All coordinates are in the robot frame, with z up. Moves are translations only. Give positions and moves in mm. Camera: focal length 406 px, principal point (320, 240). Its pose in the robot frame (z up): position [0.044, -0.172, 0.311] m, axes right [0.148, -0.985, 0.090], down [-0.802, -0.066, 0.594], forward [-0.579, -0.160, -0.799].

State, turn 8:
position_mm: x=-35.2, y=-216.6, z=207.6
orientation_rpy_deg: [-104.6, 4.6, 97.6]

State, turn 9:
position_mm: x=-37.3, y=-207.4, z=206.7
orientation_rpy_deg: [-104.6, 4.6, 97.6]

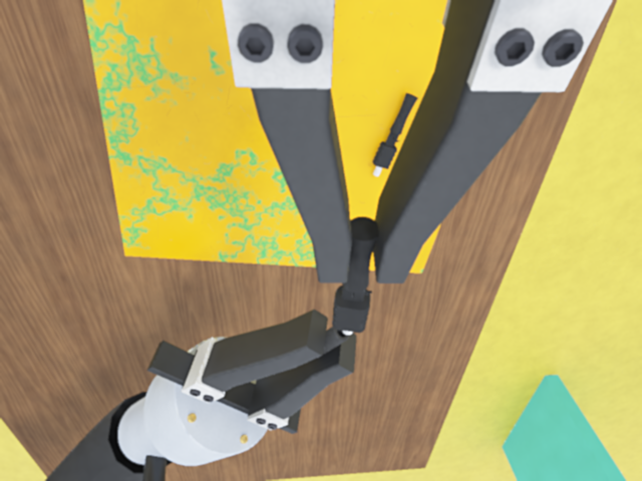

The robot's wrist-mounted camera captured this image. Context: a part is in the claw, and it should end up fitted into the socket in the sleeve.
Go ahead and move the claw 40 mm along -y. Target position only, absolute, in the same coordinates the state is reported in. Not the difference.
x=-37.3, y=-247.4, z=206.7
